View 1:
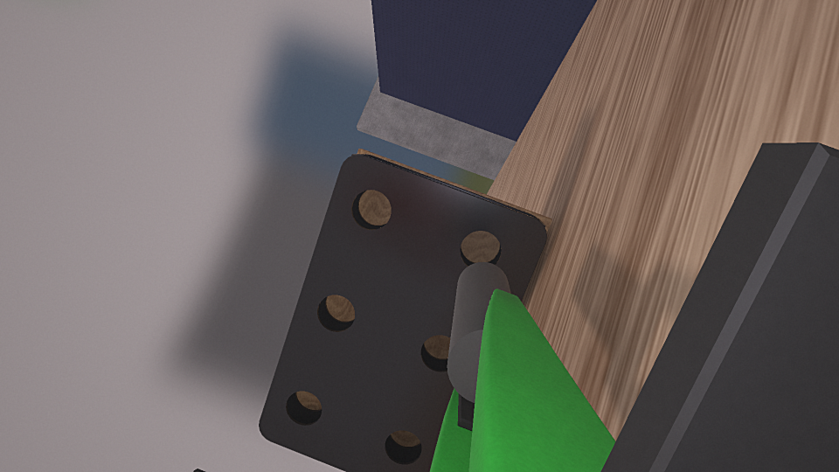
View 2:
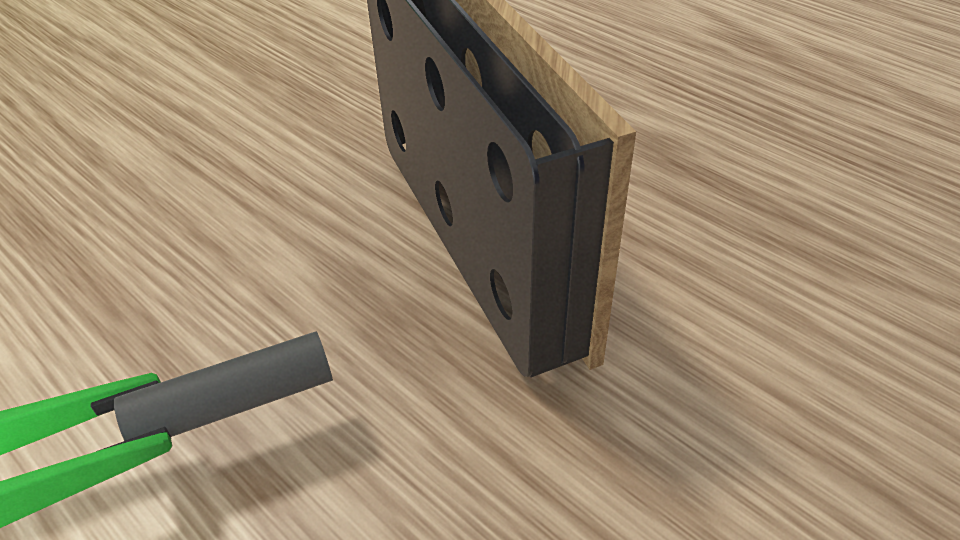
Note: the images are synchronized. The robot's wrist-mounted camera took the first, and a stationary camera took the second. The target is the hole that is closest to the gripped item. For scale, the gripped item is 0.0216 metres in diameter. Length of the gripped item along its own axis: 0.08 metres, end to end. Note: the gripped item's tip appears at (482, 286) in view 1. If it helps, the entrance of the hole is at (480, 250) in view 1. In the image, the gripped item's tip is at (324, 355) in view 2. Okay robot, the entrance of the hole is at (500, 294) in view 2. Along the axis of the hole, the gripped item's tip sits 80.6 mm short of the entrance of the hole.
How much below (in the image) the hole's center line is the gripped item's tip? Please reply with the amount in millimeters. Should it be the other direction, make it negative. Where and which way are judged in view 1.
-0.9
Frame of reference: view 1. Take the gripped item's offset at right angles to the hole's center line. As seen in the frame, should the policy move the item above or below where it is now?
Below
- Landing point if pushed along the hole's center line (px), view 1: (480, 249)
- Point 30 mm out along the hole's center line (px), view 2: (437, 316)
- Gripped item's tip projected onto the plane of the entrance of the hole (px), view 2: (501, 295)
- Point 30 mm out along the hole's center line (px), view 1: (481, 262)
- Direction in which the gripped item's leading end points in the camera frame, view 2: [0.92, -0.30, 0.26]
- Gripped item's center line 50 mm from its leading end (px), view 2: (202, 397)
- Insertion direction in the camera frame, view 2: [0.92, -0.30, 0.26]
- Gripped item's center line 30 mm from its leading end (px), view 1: (484, 309)
